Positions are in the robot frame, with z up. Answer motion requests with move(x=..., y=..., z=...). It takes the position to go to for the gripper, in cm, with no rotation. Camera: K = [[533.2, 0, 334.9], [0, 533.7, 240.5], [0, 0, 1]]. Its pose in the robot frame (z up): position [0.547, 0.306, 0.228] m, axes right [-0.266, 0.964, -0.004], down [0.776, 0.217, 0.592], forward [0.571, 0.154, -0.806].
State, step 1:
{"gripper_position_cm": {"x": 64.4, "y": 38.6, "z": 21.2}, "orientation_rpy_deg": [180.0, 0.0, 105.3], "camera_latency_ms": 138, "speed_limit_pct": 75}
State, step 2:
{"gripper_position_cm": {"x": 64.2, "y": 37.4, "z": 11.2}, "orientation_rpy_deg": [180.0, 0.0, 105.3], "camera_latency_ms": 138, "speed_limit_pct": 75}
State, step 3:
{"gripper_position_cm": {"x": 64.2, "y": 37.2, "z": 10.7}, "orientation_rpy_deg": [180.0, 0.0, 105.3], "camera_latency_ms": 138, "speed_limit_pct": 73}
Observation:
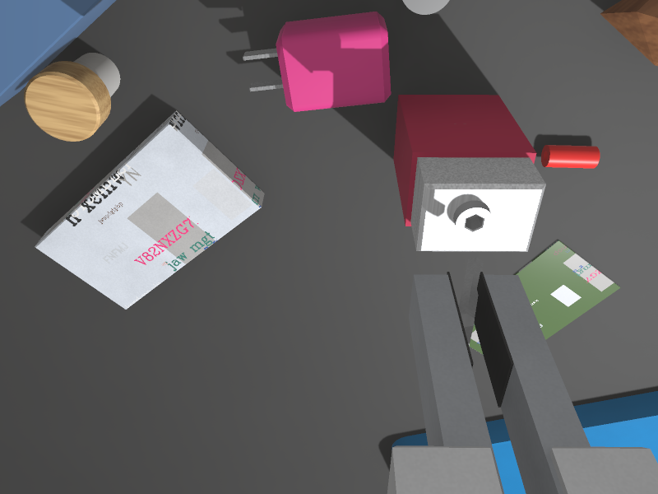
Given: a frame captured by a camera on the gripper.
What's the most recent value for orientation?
[180.0, 0.0, 105.3]
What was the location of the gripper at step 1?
{"x": 64.4, "y": 38.6, "z": 21.2}
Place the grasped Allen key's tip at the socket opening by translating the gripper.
move(x=63.4, y=37.1, z=9.5)
